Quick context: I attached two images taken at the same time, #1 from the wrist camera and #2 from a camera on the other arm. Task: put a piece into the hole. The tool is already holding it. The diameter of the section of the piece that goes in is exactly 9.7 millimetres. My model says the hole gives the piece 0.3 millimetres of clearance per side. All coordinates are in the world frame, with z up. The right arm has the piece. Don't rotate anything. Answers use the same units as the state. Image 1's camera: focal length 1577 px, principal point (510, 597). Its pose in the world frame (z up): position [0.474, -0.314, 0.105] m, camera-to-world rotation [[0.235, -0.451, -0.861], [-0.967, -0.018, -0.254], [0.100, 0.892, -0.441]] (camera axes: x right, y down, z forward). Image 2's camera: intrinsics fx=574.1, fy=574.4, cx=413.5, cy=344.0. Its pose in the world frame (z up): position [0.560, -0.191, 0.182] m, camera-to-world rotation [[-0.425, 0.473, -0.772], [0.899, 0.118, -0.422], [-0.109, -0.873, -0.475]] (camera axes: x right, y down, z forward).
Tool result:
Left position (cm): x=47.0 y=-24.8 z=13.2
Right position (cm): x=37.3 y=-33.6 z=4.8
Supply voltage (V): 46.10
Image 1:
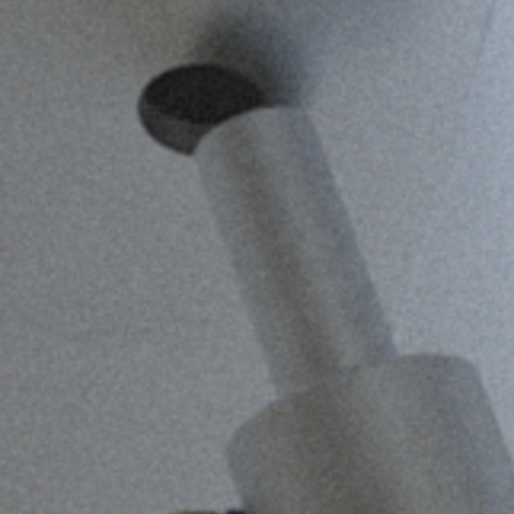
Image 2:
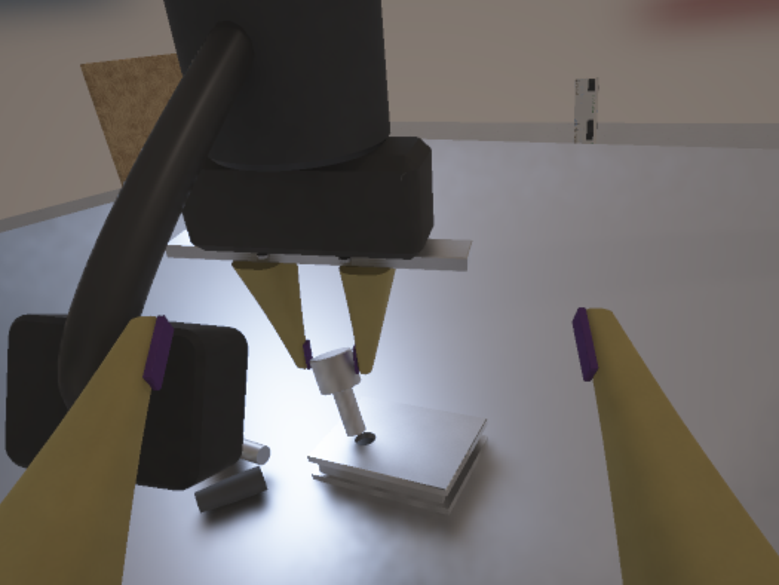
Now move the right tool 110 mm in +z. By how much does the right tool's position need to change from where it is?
x=0.0 y=0.0 z=11.0
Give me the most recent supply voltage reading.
46.10 V
